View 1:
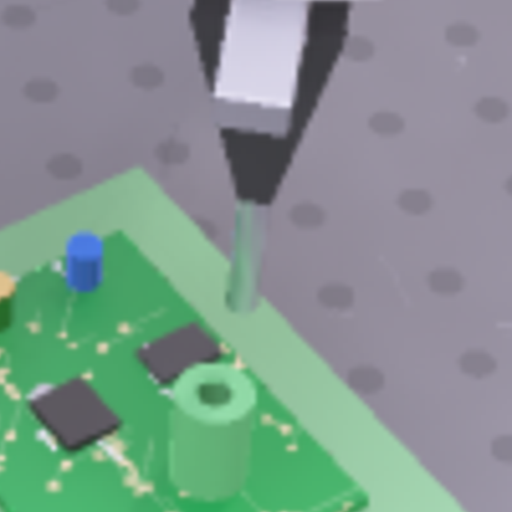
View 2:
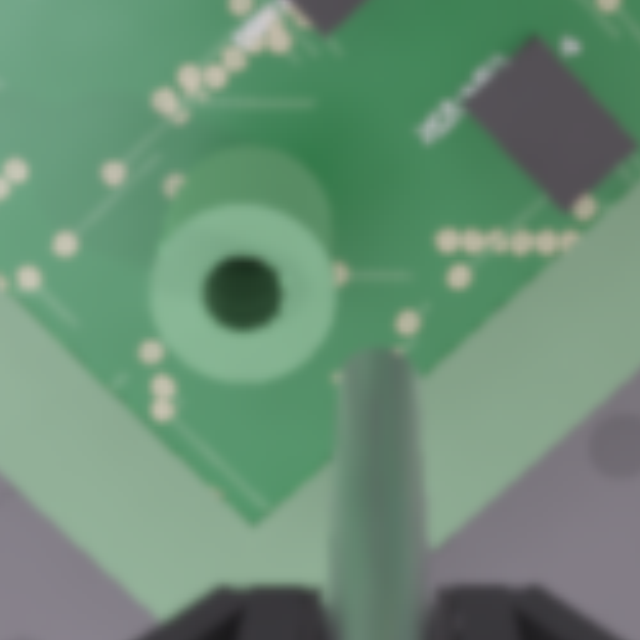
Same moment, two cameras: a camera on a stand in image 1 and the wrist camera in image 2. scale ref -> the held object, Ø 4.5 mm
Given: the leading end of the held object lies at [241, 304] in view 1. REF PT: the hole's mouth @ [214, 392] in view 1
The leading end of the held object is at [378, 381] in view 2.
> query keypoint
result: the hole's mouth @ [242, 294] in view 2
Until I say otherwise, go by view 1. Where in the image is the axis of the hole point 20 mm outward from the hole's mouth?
[223, 294]
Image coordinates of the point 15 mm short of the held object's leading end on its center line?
[250, 233]
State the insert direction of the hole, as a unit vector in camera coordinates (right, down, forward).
[0.01, 0.69, 0.73]
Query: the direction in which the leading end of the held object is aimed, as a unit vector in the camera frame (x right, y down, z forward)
[0.00, 0.65, 0.76]
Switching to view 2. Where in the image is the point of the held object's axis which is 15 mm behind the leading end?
[378, 491]
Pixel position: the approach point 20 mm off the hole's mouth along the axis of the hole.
[231, 410]
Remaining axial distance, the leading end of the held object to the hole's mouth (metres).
0.0101 m
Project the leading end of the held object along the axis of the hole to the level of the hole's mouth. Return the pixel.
[371, 325]
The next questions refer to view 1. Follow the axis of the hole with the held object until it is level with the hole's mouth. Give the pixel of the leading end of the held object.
[236, 353]
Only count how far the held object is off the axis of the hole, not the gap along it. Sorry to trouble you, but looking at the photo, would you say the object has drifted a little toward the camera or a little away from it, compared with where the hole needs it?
away
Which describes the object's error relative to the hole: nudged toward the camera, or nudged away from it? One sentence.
It's nudged away from the camera.
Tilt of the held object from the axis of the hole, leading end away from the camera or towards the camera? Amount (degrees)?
3° away
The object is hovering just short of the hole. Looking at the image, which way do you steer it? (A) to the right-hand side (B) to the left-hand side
B
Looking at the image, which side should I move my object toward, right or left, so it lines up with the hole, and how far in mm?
Left, 2.5 mm
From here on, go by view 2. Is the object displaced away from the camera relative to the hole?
Yes
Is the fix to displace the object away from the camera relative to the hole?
No
